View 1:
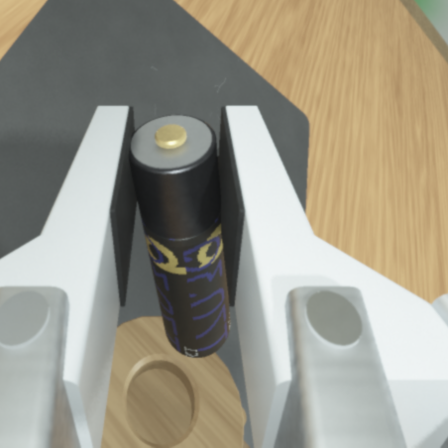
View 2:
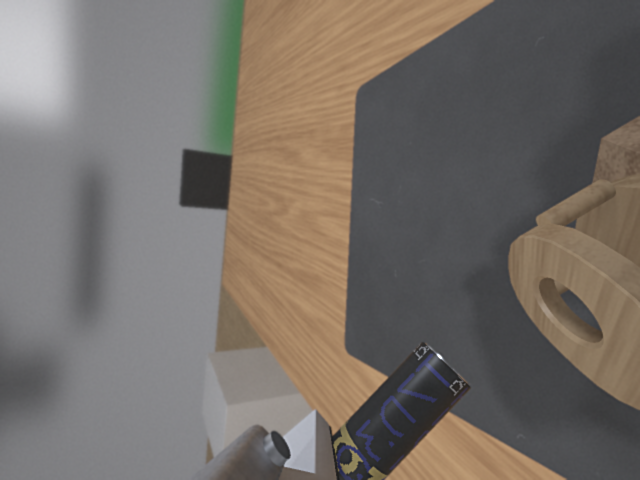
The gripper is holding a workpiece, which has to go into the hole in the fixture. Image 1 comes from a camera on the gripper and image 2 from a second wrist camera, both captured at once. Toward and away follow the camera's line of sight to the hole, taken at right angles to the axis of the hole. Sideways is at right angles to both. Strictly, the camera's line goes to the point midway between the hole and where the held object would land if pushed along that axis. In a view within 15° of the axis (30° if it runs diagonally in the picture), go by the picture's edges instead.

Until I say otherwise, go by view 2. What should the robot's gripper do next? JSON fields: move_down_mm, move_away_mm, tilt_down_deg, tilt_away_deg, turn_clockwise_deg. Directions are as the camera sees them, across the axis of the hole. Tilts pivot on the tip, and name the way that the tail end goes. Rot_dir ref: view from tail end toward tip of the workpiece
{"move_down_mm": 3.5, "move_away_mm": 0.3, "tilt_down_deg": -14, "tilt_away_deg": -8, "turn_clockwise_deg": 0}
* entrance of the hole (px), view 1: [161, 396]
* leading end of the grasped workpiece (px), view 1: [197, 321]
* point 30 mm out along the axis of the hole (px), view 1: [183, 327]
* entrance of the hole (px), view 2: [564, 311]
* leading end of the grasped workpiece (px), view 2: [446, 363]
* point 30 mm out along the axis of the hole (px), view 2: [454, 377]
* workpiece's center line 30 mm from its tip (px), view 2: [358, 456]
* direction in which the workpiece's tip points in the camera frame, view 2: [0.69, -0.72, 0.01]
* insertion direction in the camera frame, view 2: [0.86, -0.50, 0.02]
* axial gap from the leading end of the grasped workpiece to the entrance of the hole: 29.7 mm
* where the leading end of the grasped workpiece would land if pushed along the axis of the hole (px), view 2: [553, 298]
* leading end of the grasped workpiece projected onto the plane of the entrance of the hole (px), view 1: [174, 390]
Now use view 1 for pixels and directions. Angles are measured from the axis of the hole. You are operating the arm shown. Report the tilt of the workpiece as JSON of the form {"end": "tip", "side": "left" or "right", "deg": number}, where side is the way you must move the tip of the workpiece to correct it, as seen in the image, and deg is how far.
{"end": "tip", "side": "left", "deg": 15}
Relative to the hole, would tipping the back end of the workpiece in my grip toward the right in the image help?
Yes
